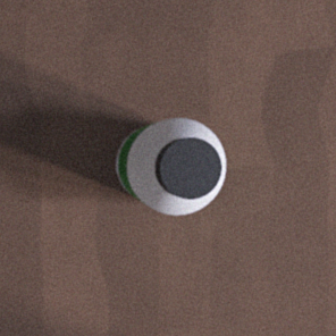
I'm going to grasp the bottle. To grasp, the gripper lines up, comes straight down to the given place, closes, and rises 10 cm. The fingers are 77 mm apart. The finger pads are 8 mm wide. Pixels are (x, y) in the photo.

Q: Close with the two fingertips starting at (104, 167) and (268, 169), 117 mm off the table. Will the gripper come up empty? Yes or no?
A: No
